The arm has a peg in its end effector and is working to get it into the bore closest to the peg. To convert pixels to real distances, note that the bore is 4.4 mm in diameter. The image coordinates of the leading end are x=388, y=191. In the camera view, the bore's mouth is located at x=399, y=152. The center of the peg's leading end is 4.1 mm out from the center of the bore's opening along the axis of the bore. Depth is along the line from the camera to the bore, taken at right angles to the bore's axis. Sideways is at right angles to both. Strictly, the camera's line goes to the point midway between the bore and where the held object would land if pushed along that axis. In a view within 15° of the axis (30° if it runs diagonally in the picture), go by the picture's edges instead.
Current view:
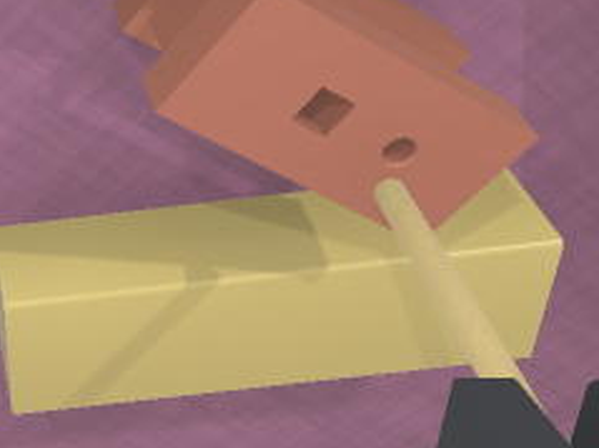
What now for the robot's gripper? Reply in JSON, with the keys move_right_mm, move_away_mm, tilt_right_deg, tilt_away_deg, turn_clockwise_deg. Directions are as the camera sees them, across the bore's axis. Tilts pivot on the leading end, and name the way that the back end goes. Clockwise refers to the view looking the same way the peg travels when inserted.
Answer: {"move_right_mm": 3.9, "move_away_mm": -1.3, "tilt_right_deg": 0, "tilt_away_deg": 5, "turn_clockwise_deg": 0}
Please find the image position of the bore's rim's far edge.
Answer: x=405, y=162
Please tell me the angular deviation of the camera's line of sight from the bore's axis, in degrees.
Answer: 46°
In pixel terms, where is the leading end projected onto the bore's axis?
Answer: x=412, y=171
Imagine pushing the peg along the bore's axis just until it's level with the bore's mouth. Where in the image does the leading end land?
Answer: x=376, y=171
